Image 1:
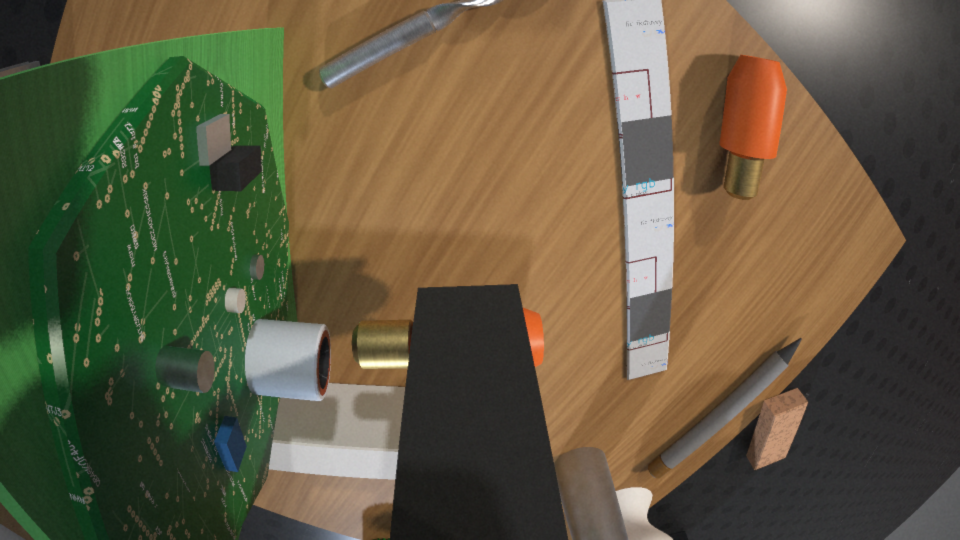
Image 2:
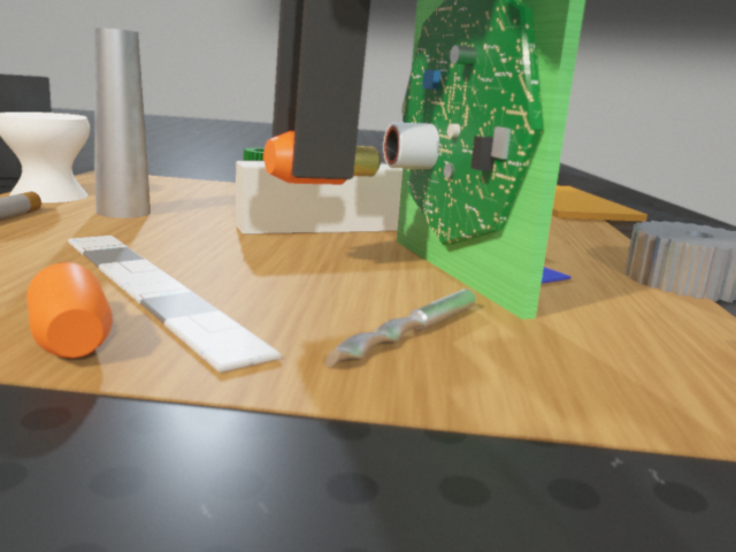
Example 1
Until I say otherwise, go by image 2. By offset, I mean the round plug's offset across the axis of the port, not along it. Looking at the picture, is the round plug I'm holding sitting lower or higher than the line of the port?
lower
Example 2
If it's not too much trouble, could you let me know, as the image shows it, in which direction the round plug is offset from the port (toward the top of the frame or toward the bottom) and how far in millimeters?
Toward the bottom of the frame, 6.1 mm
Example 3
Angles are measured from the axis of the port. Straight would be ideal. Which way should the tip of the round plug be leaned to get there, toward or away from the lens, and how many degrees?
Toward the lens, 7°
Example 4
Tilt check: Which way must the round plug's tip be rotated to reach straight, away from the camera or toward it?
The tip must be rotated 7° toward the camera.
